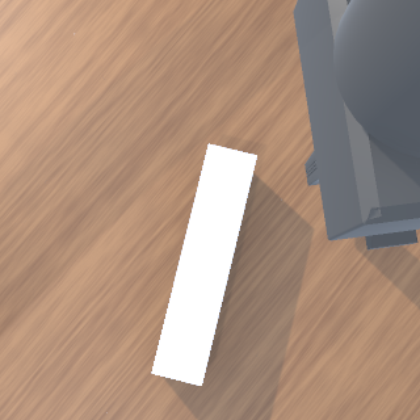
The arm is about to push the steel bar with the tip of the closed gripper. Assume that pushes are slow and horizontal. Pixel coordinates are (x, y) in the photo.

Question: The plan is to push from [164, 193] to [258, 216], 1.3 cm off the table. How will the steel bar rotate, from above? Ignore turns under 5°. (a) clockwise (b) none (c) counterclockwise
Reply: a

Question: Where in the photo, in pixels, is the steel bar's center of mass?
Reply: [204, 265]

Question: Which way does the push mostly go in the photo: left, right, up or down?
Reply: right
